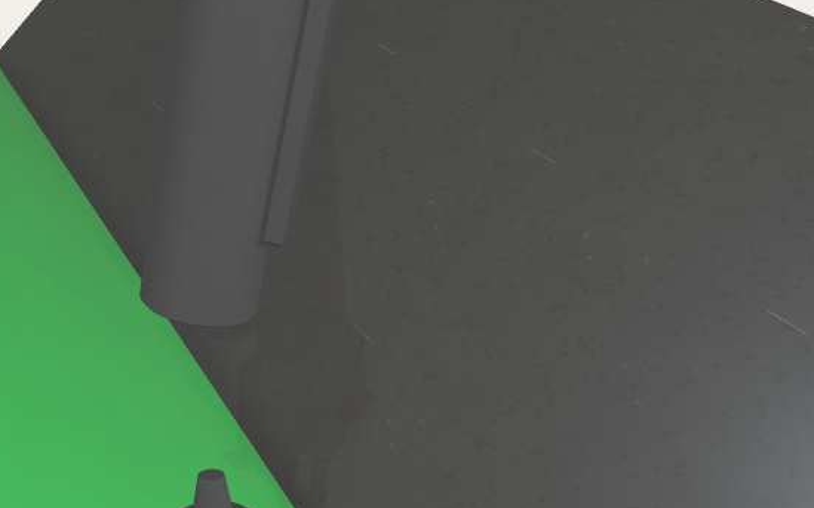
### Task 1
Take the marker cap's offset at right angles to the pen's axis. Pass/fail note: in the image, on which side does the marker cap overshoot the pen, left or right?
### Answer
Left

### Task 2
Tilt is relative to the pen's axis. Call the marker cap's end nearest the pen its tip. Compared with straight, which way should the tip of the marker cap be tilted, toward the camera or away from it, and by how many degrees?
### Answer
Toward the camera, 13°

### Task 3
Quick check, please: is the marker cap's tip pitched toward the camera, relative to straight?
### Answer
No

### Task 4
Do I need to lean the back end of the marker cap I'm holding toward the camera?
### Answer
No.

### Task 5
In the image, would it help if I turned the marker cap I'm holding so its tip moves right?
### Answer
Yes

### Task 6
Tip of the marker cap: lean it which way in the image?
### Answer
Right

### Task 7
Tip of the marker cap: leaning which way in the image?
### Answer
Left

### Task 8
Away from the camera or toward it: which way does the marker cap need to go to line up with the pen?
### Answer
away

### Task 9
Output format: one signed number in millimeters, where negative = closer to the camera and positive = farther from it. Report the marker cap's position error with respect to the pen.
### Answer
-1.4
